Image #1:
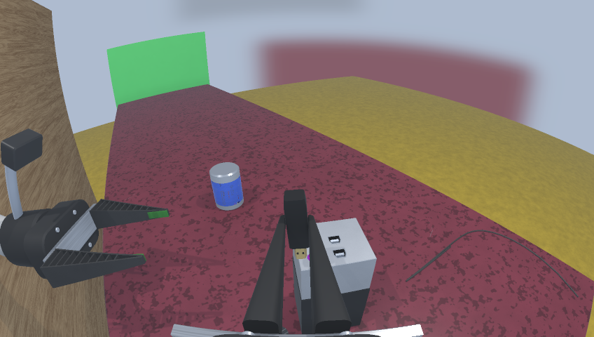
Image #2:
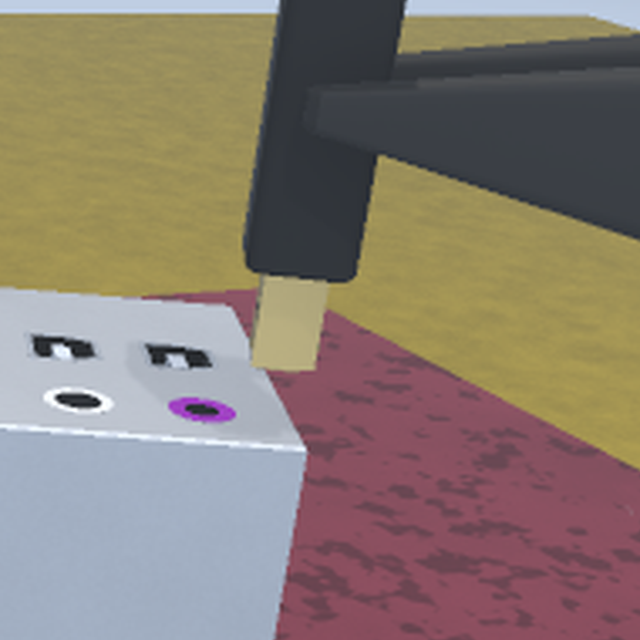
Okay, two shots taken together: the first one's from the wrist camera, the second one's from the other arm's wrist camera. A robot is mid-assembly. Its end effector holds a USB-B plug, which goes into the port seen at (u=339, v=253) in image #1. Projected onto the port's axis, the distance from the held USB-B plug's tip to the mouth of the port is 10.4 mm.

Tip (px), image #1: (301,255)
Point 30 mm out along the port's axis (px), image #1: (342,221)
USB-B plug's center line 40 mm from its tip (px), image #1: (295,207)
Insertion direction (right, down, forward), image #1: [0.02, 0.88, 0.47]
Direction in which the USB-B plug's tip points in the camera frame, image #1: [0.09, 0.88, 0.46]
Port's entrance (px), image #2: (179,356)
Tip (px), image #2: (281,358)
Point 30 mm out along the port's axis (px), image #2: (213,128)
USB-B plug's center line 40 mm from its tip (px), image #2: (339,12)
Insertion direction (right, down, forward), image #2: [-0.09, 0.90, 0.42]
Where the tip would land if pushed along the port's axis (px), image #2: (267,442)
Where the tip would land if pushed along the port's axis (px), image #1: (301,265)
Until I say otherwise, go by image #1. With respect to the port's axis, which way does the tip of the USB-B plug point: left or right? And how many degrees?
Right, 4 deg
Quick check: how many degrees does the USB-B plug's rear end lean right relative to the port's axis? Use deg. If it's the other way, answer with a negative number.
-4
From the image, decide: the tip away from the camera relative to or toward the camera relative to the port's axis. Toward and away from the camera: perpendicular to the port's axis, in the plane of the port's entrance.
Toward
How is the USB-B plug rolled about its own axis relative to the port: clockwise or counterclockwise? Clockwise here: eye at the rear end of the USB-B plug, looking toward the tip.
Clockwise
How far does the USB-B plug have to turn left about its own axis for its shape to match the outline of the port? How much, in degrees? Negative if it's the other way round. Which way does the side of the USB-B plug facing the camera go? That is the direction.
-8
